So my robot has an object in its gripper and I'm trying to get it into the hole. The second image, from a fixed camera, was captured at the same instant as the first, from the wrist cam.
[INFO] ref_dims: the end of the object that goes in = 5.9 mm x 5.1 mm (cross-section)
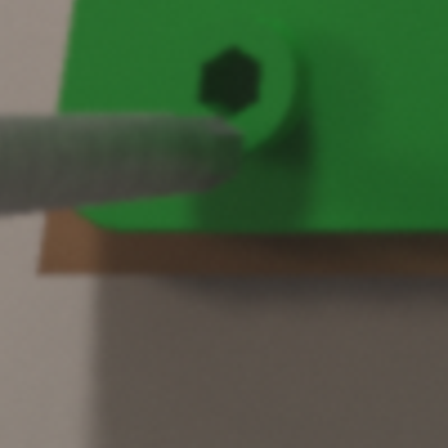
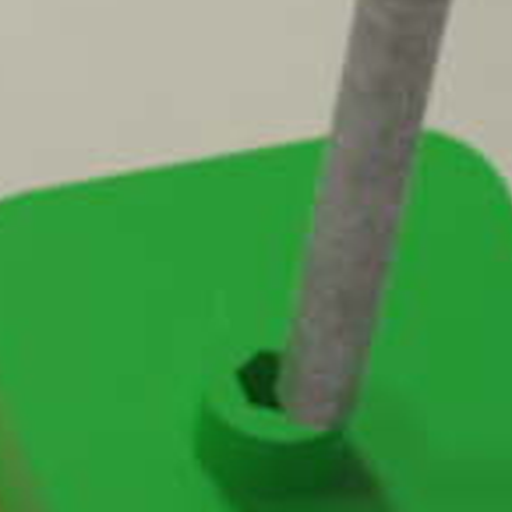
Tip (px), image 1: (214, 152)
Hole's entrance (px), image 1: (229, 84)
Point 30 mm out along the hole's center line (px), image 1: (117, 78)
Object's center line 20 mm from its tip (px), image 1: (139, 157)
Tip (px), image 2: (314, 404)
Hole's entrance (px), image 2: (277, 381)
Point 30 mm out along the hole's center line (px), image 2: (338, 87)
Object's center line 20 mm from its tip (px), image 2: (357, 211)
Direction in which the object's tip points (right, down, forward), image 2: [-0.04, 0.57, 0.82]
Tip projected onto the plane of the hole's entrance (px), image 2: (307, 436)
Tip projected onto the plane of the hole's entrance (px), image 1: (225, 152)
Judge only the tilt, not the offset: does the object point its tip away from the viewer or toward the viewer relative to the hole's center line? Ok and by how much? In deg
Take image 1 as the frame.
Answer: 0°
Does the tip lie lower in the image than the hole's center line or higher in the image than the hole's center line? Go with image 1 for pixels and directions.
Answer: Lower
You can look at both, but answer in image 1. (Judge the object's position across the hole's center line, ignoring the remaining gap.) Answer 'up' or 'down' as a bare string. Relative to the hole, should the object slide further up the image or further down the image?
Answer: up
